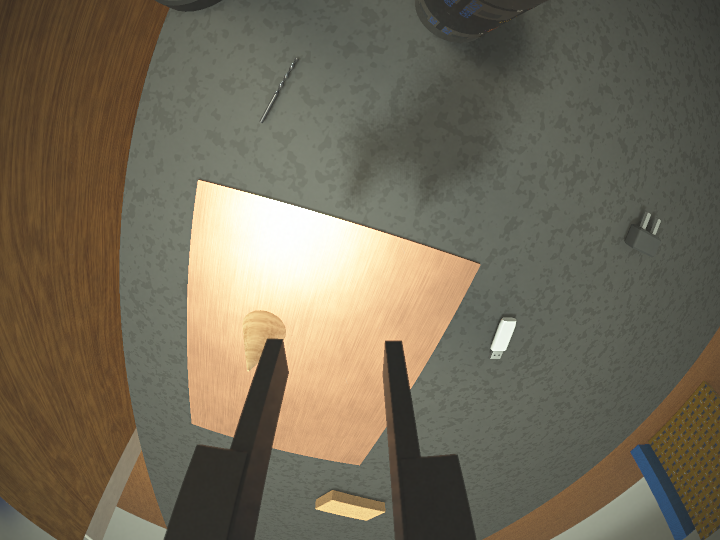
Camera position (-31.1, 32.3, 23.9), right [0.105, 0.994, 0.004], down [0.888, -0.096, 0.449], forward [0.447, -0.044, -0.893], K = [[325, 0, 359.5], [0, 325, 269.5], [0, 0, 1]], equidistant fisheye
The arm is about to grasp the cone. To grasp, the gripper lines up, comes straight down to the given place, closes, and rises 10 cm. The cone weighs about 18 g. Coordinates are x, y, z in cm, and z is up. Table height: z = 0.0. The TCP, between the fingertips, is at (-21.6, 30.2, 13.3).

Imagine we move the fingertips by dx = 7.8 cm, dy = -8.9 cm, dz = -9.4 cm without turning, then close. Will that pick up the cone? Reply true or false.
true

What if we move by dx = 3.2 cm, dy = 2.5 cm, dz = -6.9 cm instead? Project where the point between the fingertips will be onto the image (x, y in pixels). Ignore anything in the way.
(384, 320)

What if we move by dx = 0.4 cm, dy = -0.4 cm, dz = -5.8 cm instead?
(334, 297)

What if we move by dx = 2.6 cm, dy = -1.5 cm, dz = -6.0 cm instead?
(322, 326)

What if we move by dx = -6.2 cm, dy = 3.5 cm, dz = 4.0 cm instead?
(435, 259)

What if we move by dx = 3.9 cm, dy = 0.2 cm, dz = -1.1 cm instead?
(349, 396)

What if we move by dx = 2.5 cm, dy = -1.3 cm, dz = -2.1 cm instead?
(320, 365)

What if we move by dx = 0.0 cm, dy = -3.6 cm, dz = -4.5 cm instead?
(277, 307)

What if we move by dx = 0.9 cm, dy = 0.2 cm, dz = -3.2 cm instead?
(344, 330)
